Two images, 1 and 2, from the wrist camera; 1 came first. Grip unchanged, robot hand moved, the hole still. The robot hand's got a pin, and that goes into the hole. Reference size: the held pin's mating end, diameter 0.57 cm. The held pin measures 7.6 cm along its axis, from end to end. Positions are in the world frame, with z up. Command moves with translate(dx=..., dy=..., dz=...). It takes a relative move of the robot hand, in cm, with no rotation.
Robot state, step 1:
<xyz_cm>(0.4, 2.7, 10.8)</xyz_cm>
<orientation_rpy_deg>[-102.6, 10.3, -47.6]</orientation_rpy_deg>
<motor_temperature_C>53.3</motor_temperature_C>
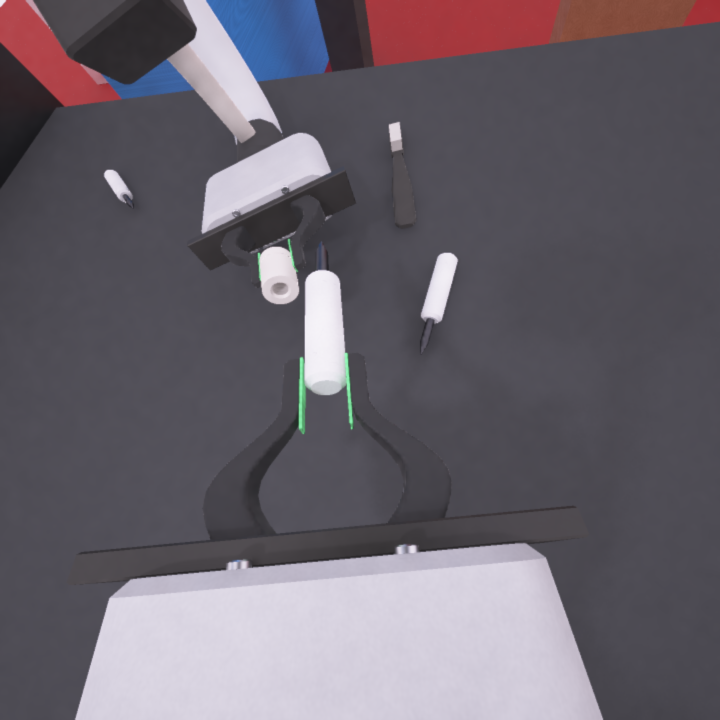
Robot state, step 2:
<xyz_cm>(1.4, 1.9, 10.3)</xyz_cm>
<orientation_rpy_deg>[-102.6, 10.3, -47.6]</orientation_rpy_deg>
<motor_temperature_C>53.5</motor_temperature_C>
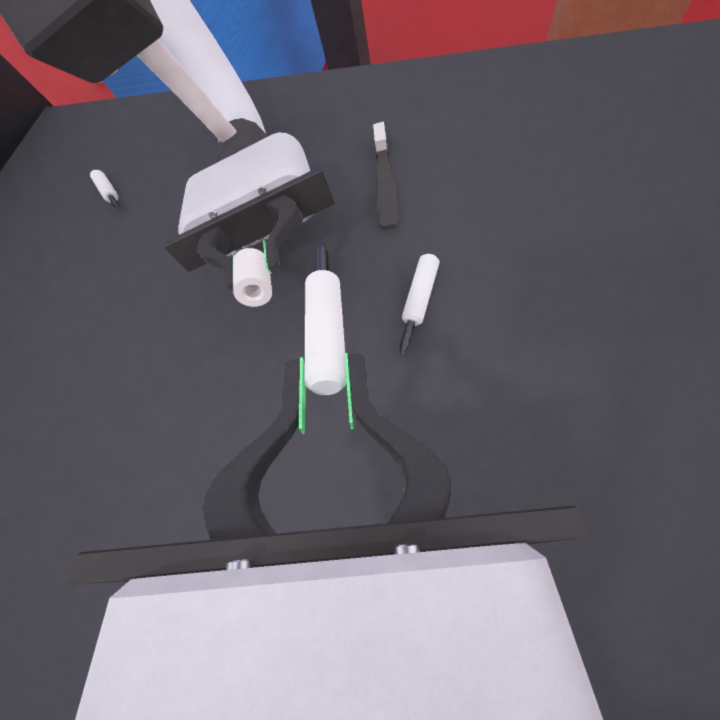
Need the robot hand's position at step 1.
(0.4, 2.7, 10.8)
